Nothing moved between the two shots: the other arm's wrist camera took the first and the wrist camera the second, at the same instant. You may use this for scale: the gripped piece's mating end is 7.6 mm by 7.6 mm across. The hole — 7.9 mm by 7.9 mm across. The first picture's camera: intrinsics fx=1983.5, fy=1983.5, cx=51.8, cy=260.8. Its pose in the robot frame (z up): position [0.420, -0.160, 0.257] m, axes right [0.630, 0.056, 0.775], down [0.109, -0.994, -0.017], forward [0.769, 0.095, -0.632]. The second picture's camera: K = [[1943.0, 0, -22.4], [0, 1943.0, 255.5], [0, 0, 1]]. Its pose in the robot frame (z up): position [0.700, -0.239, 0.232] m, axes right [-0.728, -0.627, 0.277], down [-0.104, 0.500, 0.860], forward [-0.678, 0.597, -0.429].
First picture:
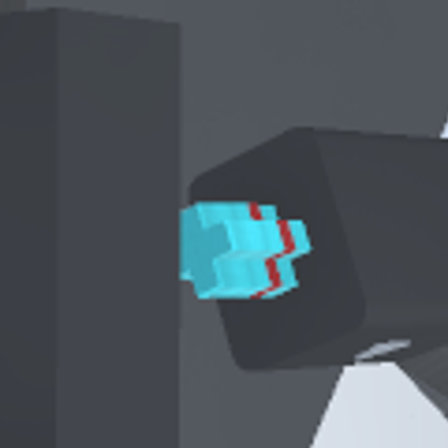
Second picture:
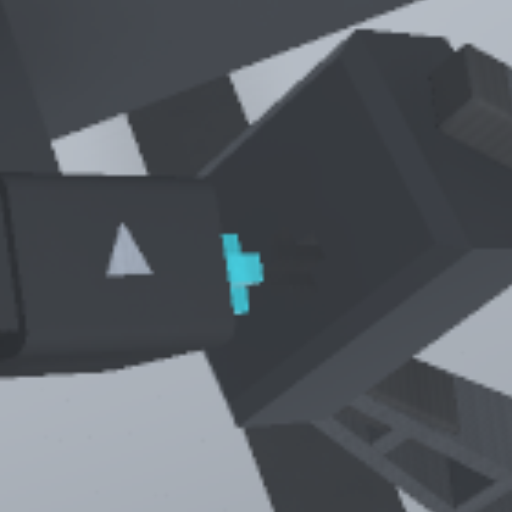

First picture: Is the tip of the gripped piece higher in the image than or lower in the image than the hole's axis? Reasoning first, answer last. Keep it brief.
Leading end at x=196, y=250, hole at x=106, y=242
Gap along the axis ≈ 9.9 mm
Pushed straight in, it lands at x=119, y=250
Its miss has a component of 7.8 px down in the image
Scale that way ≈ 12.3 px/mm
Offset = 7.8 / 12.3 = 0.6 mm
Answer: lower

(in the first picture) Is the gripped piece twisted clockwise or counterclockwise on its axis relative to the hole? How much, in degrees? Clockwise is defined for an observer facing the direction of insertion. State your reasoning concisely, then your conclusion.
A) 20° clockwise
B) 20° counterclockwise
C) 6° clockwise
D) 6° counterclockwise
Across its leading end, its midline runs from x=184, y=208 to x=208, y=292
Matched to the hole, that would run from x=196, y=205 to x=196, y=295
So it's rolled about 20° clockwise
Answer: A

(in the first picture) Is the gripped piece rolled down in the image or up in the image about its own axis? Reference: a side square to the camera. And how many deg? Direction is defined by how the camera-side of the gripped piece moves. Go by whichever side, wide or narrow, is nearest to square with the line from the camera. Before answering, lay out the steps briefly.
Across its leading end, its midline runs from x=184, y=208 to x=208, y=292
Square to the camera, that would run from x=196, y=205 to x=196, y=295
So it's rolled about 20° up in the image
Answer: 20° up

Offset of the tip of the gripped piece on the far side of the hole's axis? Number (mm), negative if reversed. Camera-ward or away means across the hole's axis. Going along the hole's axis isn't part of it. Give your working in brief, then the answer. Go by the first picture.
The first picture: leading end at x=196, y=250, hole at x=106, y=242
The second picture: leading end at x=233, y=275, hole at x=293, y=265
Let g be the gap along the axis, d the offset away from the first picture's camera, and s the offset downward in the first picture
s ≈ 0.6 mm
In the first picture it looks 7.7 mm out along the axis: 0.66 g - 0.75 d = 7.7
In the second picture it looks 5.6 mm out along the axis: 0.66 g + 0.39 d - 0.64 s = 5.6
Solving: g = 10.0 mm, d = -1.5 mm
Answer: -1.5
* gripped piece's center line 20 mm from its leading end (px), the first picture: x=332, y=250
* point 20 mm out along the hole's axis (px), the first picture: x=254, y=243
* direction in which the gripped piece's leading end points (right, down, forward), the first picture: [-0.68, 0.00, -0.73]
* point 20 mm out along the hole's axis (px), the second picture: x=148, y=267
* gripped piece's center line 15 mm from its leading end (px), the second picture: x=119, y=277
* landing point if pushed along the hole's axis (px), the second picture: x=303, y=274
